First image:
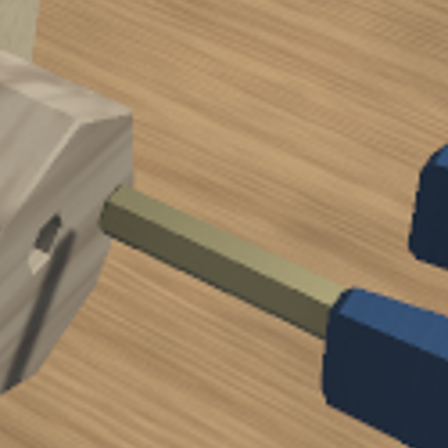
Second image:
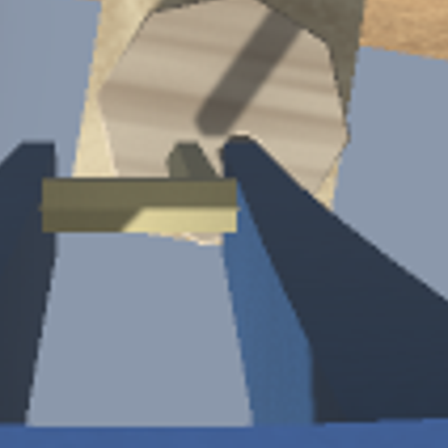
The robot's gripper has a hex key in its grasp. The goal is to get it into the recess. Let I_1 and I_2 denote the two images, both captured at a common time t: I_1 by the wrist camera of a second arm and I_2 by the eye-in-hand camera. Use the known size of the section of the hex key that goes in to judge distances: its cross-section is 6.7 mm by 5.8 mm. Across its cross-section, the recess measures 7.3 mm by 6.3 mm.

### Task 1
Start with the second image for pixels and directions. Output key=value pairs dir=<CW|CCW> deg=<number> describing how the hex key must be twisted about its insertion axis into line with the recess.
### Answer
dir=CW deg=10
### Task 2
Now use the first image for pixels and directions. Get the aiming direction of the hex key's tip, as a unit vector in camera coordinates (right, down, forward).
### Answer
[-0.83, -0.45, 0.34]
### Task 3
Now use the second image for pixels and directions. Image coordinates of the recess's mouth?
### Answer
[241, 155]
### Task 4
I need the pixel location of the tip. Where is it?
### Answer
[187, 160]
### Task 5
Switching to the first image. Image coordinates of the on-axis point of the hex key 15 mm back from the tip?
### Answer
[221, 260]
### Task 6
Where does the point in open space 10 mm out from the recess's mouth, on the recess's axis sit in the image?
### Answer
[118, 280]
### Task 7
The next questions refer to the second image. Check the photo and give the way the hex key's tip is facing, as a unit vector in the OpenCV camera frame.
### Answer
[0.00, 0.02, 1.00]
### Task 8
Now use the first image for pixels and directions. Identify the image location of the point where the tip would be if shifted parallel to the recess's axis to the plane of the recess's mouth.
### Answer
[84, 195]
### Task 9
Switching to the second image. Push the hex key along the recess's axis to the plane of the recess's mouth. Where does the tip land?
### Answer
[186, 158]
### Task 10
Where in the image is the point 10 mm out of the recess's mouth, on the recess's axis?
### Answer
[246, 160]
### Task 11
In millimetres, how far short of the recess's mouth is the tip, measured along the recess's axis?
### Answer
4 mm
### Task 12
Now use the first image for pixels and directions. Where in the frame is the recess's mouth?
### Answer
[45, 243]
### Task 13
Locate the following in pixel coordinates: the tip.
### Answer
[110, 207]
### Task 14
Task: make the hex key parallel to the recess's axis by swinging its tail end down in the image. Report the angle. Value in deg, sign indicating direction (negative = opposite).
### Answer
0
